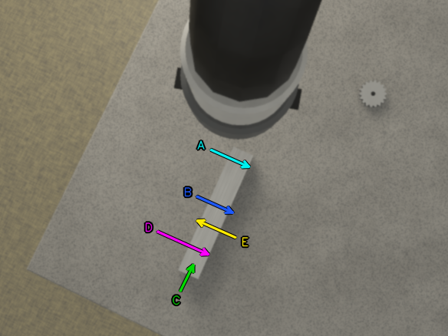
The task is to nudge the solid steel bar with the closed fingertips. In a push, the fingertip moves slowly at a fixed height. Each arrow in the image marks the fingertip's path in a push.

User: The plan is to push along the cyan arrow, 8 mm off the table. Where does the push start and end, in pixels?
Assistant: From [211, 149] to [248, 166]

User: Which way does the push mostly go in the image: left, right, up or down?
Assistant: right

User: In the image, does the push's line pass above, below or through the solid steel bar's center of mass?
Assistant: Above it

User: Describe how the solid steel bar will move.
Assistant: It slides, and turns clockwise by about 20° (seen from above).
